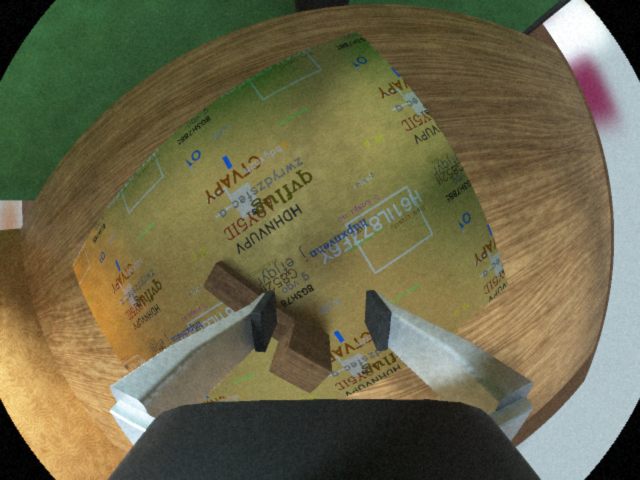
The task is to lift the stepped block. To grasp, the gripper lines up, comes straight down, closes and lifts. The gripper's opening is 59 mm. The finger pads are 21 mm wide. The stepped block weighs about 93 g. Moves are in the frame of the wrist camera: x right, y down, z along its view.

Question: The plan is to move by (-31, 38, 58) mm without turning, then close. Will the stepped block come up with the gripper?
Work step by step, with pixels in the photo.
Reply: Open fingertips: (258, 325) and (319, 327)
Their height above the table: 36 mm
Way in: clear.
The fingers overlap it by 33 mm from their tips.
They only catch its edge, so the first finger pushes it aside.
Answer: No

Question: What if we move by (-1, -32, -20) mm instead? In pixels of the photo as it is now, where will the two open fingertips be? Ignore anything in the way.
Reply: (265, 263) and (372, 262)

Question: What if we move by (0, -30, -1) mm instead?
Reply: (274, 263) and (366, 262)

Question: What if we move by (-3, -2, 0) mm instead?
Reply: (271, 305) and (360, 304)

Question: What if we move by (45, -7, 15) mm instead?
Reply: (342, 292) and (417, 288)

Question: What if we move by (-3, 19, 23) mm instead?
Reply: (278, 321) and (354, 321)

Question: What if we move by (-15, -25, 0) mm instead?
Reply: (252, 269) and (343, 269)

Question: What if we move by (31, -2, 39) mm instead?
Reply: (321, 291) and (390, 289)

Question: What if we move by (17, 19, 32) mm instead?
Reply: (304, 318) and (376, 316)
